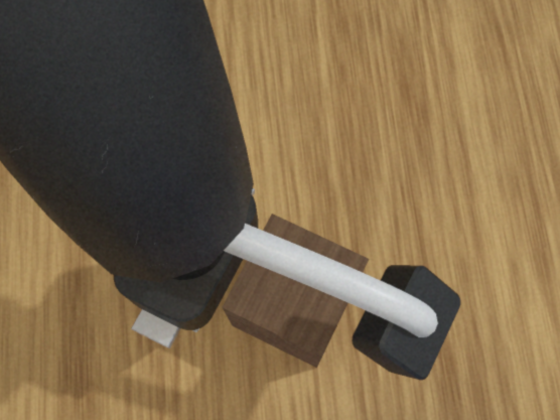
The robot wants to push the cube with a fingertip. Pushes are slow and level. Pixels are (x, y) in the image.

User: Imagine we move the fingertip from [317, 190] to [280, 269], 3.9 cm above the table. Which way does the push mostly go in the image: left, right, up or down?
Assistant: down

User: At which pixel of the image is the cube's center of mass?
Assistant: [295, 294]

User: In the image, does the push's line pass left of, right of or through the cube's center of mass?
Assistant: Left of it

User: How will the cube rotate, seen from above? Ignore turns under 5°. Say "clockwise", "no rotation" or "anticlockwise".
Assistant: anticlockwise
